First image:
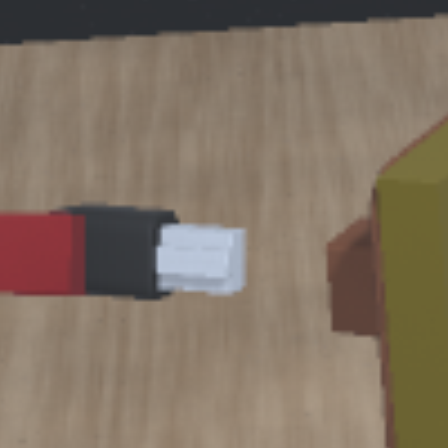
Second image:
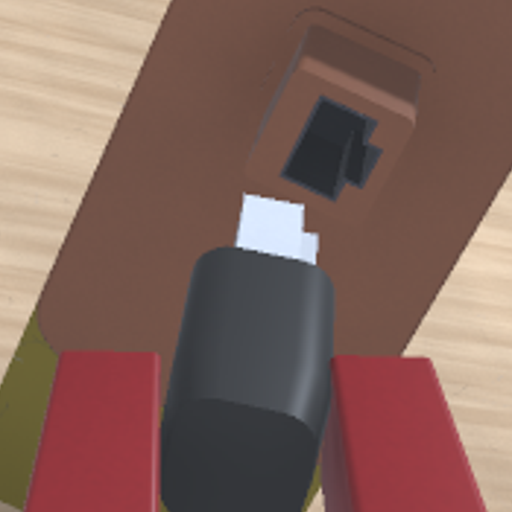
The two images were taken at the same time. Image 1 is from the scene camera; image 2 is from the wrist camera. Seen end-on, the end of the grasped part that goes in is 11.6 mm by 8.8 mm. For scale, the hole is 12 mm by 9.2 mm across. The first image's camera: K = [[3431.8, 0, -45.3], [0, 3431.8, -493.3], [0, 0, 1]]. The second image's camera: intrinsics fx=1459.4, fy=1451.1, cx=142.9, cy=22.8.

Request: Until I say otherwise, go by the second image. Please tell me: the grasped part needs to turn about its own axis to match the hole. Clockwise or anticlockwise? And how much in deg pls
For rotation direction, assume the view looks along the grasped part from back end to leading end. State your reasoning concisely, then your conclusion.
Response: Across its leading end, its midline runs from (226, 234) to (303, 250)
Matched to the hole, that would run from (229, 227) to (301, 257)
So it's rolled about 13° anticlockwise
So: 13° clockwise
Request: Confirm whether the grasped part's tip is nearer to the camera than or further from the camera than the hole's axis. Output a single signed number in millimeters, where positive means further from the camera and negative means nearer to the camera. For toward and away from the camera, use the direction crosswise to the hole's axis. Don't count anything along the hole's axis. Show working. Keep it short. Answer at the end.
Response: The second image: leading end at (265, 242), hole at (327, 149)
The first image: leading end at (237, 261), hole at (347, 274)
Let g be the gap along the axis, d the offset away from the second image's camera, and s the offset to the right in the second image
s ≈ -4.3 mm
In the second image it looks 11.9 mm out along the axis: 0.44 g + 0.9 d + 0.02 s = 11.9
In the first image it looks 21.1 mm out along the axis: 0.91 g - 0.08 d + 0.4 s = 21.1
Solving: g = 25.2 mm, d = 1.0 mm
So: 1.0
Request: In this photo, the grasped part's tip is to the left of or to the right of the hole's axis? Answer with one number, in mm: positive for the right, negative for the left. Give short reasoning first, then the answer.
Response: Leading end at (265, 242), hole at (327, 149)
Gap along the axis ≈ 25.1 mm
Pushed straight in, it lands at (293, 146)
Its miss has a component of 33.8 px to the left
Scale that way ≈ 7.9 px/mm
Offset = 33.8 / 7.9 = 4.3 mm
So: -4.3
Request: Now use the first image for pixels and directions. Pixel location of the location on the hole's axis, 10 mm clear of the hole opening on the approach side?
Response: (299, 268)
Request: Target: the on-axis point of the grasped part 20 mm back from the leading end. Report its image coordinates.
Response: (142, 253)
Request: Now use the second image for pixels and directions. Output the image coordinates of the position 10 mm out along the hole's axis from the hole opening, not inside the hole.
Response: (319, 184)
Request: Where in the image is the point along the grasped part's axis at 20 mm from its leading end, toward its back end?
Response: (252, 346)
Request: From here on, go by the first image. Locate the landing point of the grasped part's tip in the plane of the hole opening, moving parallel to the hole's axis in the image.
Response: (356, 275)
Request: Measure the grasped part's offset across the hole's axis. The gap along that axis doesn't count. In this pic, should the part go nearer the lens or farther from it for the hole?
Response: Nearer
